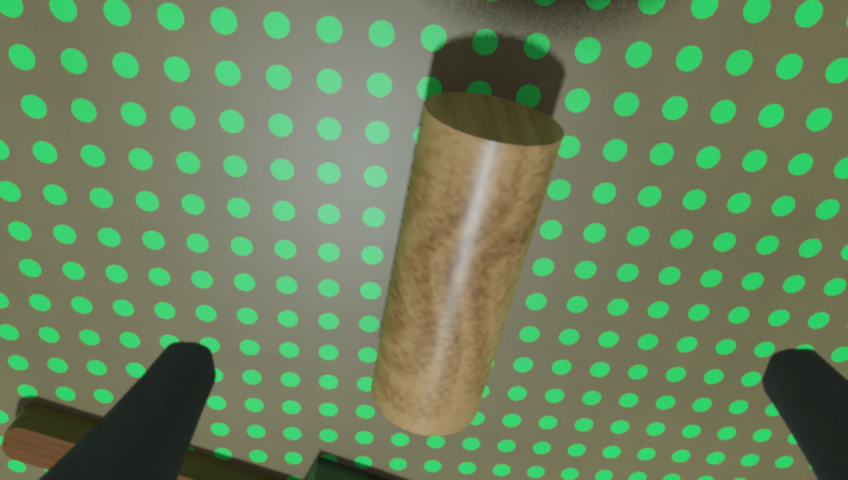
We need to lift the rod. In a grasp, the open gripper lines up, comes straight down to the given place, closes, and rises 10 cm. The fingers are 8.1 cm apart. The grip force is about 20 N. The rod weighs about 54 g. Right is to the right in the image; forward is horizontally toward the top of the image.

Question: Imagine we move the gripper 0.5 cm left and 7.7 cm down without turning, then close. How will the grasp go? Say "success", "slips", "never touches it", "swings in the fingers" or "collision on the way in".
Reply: success
